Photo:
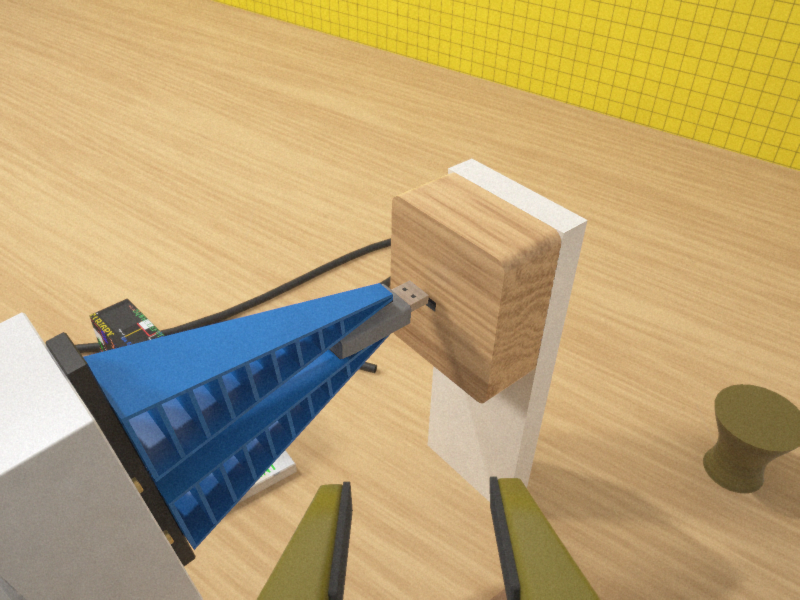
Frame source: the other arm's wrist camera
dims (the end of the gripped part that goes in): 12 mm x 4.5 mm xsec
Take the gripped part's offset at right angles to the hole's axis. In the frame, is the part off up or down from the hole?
up
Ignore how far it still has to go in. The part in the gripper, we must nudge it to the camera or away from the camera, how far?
Away from the camera, 5.2 mm.
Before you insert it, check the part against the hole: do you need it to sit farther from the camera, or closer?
Farther
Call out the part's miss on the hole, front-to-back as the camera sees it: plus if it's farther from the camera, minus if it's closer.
-5.2 mm
